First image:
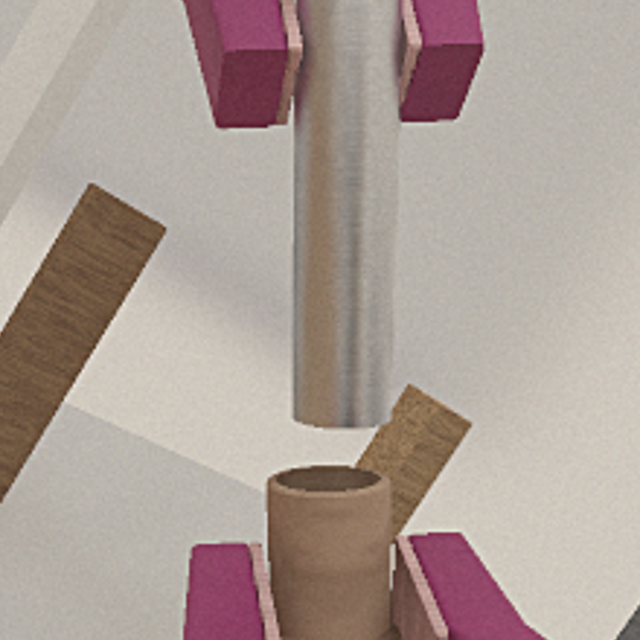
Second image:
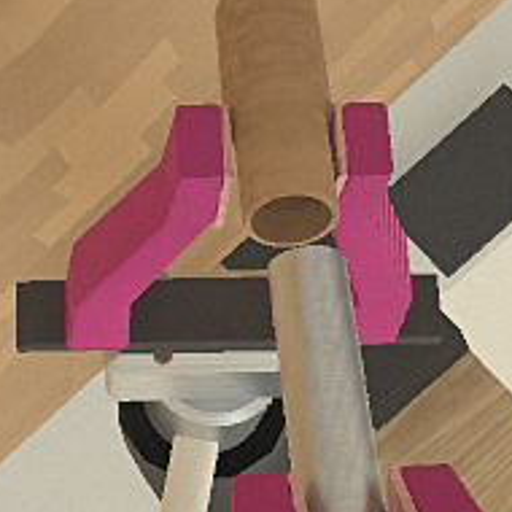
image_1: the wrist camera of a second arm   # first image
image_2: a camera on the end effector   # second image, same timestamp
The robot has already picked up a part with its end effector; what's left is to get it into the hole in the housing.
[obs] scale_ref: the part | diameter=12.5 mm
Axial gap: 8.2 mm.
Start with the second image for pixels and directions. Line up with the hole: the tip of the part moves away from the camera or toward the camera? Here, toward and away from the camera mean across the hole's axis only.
toward

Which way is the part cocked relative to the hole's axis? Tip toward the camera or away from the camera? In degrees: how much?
toward, 4°

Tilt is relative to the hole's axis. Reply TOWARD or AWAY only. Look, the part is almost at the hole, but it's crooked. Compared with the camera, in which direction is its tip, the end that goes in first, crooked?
TOWARD
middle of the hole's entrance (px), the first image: [327, 478]
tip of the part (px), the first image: [341, 416]
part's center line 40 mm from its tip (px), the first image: [346, 91]
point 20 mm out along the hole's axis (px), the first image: [324, 323]
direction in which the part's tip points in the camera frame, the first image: [0.01, 0.98, 0.22]
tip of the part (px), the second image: [306, 265]
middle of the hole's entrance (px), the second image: [291, 220]
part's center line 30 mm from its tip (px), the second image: [331, 442]
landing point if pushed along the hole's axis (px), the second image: [301, 223]
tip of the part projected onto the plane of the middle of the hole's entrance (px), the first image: [342, 479]

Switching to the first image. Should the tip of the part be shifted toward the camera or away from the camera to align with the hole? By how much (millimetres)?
away, 0.6 mm

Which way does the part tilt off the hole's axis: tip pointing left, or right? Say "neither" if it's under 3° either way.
neither

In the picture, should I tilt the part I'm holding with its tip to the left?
No
